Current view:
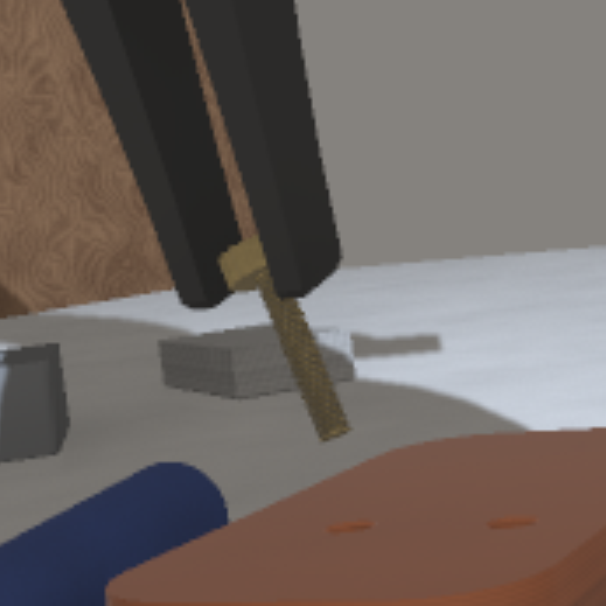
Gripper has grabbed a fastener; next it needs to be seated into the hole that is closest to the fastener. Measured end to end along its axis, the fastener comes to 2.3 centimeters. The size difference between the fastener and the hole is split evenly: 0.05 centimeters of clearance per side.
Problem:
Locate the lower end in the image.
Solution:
(336, 435)
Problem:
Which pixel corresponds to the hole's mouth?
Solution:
(349, 527)
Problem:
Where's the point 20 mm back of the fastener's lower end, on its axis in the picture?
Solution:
(268, 272)
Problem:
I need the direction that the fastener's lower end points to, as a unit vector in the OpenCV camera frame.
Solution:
[0.38, 0.91, -0.17]
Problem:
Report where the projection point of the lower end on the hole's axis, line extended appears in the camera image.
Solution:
(337, 435)
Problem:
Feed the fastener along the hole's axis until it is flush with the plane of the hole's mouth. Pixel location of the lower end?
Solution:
(347, 527)
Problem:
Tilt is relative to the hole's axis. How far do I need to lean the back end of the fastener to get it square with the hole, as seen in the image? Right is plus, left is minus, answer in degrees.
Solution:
15°
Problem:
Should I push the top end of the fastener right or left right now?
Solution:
Right
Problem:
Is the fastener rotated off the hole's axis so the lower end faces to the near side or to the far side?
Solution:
Near side
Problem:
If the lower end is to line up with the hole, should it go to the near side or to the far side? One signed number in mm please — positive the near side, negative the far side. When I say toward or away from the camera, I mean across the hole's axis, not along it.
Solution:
0
